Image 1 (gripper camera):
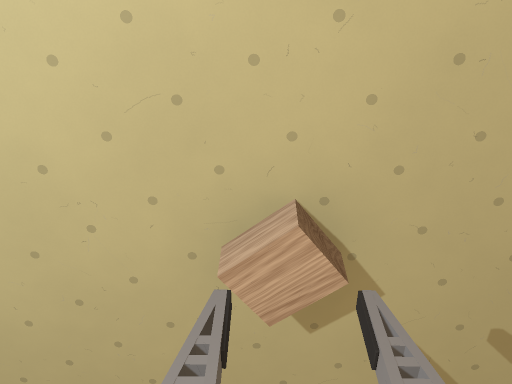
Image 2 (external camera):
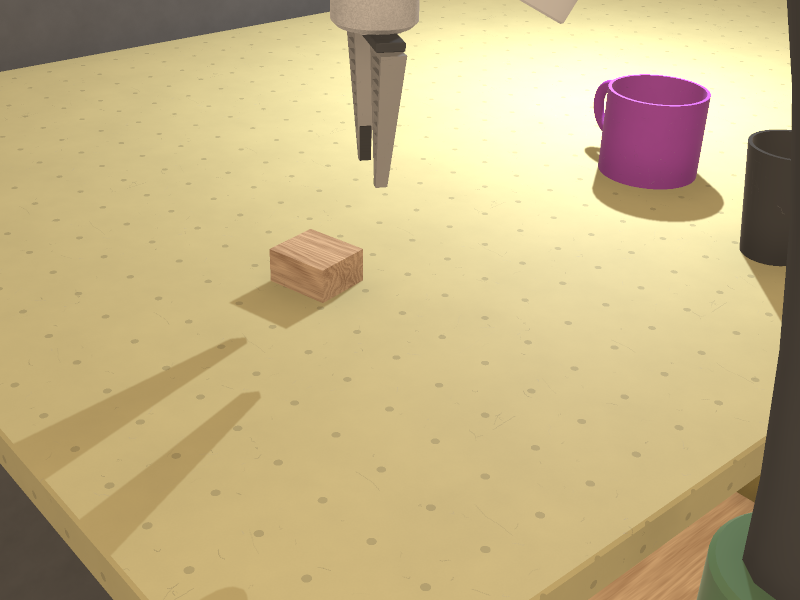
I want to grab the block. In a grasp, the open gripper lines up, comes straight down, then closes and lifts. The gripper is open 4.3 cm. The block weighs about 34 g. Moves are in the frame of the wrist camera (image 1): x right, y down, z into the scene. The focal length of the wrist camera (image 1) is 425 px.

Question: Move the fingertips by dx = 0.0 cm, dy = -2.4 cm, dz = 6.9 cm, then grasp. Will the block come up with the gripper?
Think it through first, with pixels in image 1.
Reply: Open fingertips: (238, 217) and (323, 217)
Their height above the table: 1.0 cm
Way in: clear.
The fingers overlap it by 1.6 cm from their tips.
They meet a corner or a slope.
That's too steep for friction to hold.
Answer: No.

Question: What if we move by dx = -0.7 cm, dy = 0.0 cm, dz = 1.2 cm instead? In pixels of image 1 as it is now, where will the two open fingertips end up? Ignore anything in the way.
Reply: (214, 289) and (330, 289)

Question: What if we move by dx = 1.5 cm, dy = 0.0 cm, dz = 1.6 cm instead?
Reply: (273, 287) and (386, 288)

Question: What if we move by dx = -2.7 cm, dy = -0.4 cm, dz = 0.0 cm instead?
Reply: (152, 286) and (276, 287)

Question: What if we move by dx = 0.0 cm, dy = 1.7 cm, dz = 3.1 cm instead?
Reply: (235, 320) and (339, 320)

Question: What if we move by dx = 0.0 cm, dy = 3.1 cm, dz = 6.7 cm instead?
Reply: (238, 326) and (324, 326)

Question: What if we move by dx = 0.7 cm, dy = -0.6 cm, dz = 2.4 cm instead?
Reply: (251, 269) and (359, 269)
